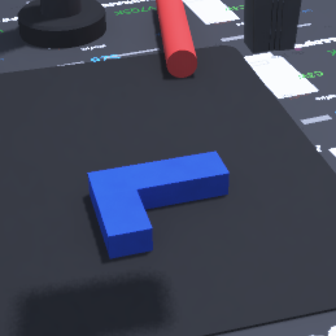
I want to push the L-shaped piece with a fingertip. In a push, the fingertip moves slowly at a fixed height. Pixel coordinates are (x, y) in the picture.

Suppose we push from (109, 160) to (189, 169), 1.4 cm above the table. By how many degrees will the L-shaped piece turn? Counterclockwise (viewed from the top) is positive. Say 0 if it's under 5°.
-16
